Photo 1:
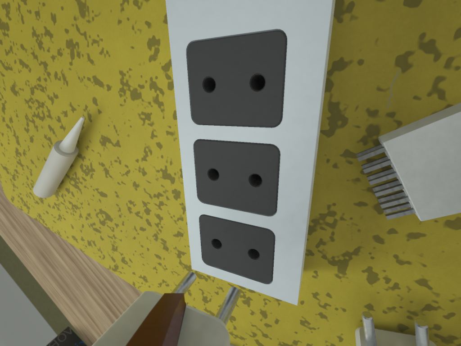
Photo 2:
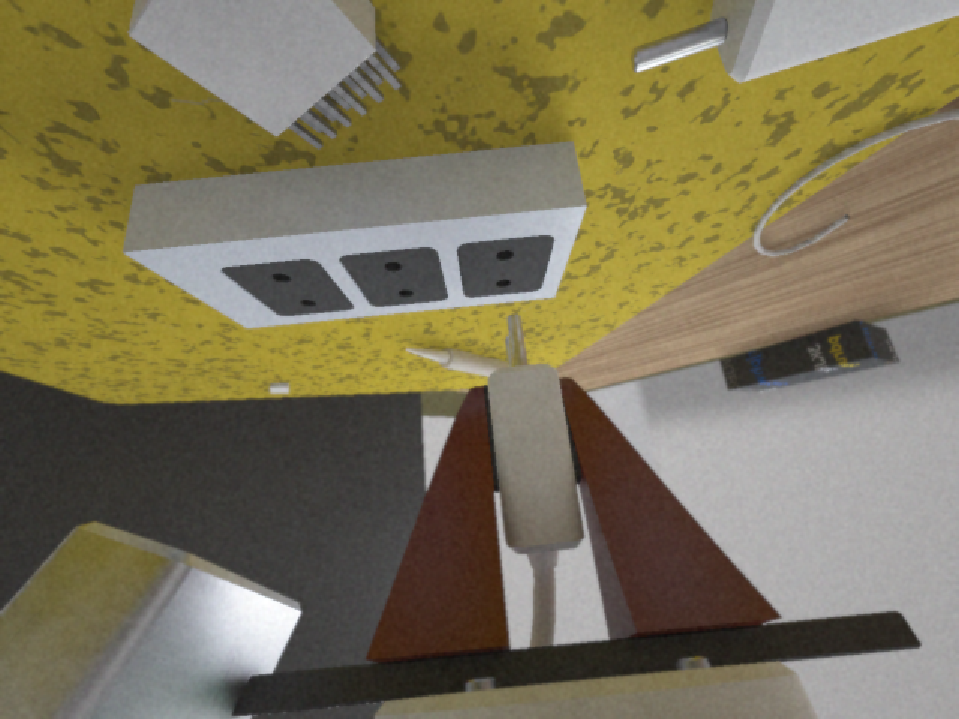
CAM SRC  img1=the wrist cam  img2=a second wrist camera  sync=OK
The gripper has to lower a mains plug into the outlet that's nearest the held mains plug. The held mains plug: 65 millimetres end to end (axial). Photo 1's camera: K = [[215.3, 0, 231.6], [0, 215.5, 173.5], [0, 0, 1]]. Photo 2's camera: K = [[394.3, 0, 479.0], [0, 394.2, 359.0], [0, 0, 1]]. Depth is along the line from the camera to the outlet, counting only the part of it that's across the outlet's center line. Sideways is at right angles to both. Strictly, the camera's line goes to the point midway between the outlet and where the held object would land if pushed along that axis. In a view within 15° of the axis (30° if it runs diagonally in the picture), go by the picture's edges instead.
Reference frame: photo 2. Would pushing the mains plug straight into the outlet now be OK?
Yes. It's lined up and straight, so slide it straight in.
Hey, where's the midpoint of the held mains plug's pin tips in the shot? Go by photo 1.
(213, 282)
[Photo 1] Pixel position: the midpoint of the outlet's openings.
(234, 248)
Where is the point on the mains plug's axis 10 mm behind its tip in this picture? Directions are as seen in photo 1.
(199, 304)
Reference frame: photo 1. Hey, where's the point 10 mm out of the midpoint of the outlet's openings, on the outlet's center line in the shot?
(225, 263)
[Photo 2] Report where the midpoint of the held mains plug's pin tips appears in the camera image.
(512, 327)
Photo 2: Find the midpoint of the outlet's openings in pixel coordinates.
(504, 270)
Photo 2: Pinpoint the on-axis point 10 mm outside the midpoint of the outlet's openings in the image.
(507, 297)
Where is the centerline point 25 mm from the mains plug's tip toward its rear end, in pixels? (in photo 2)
(522, 402)
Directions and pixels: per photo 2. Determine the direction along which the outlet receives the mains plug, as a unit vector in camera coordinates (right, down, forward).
[-0.10, -0.95, 0.29]
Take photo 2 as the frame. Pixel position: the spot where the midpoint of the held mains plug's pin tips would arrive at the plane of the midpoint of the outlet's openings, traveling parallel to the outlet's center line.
(504, 270)
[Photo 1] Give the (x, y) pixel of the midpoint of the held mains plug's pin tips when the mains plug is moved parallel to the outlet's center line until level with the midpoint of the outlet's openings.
(234, 249)
